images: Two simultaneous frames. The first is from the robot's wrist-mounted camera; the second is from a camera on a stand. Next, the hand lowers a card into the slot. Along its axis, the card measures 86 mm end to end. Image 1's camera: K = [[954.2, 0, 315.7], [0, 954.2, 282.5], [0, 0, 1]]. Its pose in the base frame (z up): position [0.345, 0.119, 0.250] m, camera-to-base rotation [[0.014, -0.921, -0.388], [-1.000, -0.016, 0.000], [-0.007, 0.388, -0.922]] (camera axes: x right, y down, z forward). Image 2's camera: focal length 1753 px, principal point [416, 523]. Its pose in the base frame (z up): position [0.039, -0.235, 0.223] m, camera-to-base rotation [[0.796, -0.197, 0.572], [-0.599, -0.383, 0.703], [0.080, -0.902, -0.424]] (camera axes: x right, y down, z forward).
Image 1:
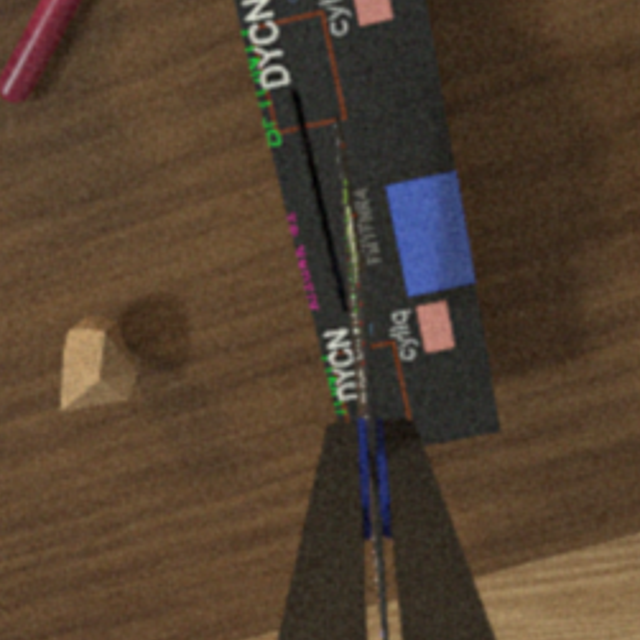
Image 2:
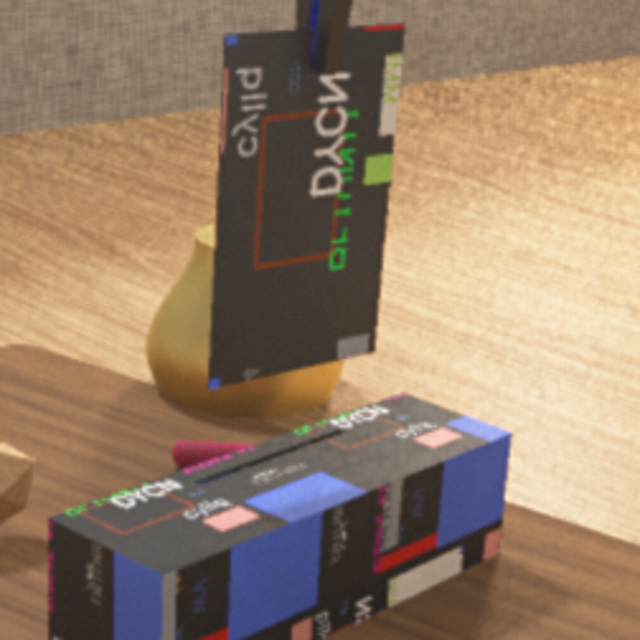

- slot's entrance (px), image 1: [321, 206]
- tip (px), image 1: [346, 237]
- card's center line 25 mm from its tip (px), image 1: [351, 284]
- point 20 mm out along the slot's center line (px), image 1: [321, 236]
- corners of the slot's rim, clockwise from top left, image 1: [291, 94], [298, 93], [348, 309], [342, 310]
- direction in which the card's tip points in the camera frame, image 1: [-0.01, -0.38, 0.92]
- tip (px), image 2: [294, 370]
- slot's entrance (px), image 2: [273, 455]
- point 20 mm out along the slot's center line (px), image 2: [276, 384]
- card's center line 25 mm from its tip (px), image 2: [301, 276]
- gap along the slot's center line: 25.4 mm
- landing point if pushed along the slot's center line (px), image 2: [289, 461]
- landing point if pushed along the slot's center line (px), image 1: [343, 199]
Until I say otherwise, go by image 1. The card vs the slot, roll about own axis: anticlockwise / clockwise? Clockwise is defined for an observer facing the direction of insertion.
clockwise
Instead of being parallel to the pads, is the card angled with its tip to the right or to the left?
left
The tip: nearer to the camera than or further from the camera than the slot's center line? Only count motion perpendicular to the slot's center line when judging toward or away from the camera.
nearer
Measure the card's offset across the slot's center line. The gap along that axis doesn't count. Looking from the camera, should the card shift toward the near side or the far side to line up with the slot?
Far side
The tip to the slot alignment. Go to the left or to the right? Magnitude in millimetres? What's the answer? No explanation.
5.1 mm left
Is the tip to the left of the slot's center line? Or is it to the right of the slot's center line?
right
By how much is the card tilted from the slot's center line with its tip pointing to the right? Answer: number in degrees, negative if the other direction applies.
-1.1
